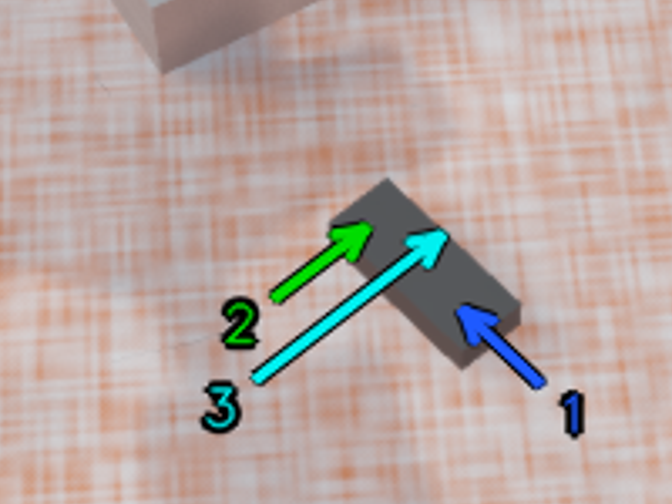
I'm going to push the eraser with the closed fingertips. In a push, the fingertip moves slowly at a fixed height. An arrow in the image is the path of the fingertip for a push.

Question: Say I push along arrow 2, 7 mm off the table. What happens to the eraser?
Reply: It slides, and turns clockwise by about 25° (seen from above).
